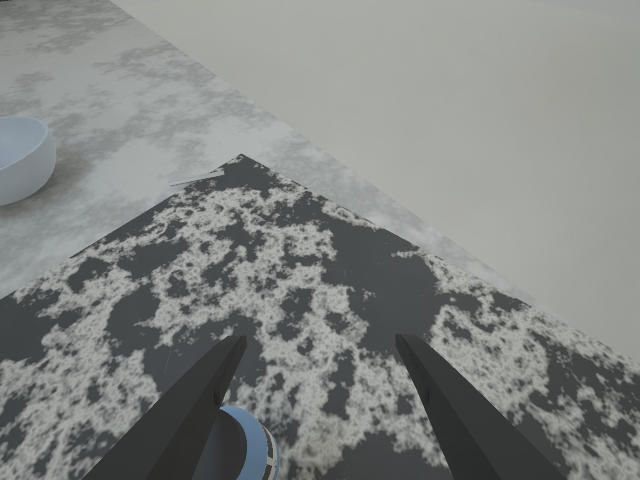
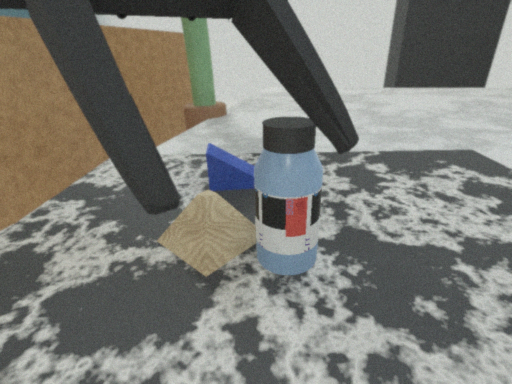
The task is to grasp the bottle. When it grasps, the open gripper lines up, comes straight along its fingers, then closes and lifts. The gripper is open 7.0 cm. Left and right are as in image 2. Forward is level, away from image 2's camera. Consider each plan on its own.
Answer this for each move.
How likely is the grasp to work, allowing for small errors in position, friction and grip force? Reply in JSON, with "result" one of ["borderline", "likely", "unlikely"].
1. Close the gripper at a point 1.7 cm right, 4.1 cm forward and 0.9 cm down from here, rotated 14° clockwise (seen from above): {"result": "likely"}
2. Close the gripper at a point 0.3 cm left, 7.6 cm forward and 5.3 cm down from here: {"result": "unlikely"}
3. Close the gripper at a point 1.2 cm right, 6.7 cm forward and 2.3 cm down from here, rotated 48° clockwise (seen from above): {"result": "borderline"}
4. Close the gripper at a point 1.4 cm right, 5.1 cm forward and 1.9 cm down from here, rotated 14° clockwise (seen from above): {"result": "likely"}
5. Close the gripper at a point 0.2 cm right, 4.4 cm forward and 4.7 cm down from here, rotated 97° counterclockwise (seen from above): {"result": "unlikely"}
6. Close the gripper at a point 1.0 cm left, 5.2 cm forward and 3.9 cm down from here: {"result": "unlikely"}
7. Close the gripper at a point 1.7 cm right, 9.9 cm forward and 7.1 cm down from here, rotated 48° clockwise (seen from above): {"result": "unlikely"}
